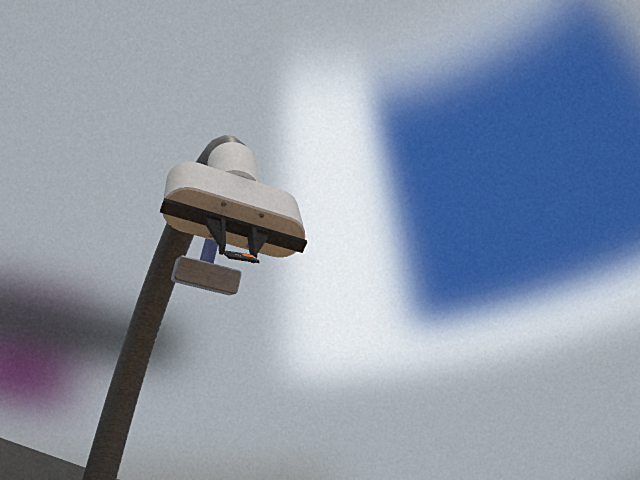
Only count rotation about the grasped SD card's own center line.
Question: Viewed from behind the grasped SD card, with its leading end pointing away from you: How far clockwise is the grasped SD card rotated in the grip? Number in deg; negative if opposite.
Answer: 6
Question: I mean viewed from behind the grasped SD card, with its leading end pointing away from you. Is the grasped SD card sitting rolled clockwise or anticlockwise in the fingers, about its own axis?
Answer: clockwise
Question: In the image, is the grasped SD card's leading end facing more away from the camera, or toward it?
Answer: toward
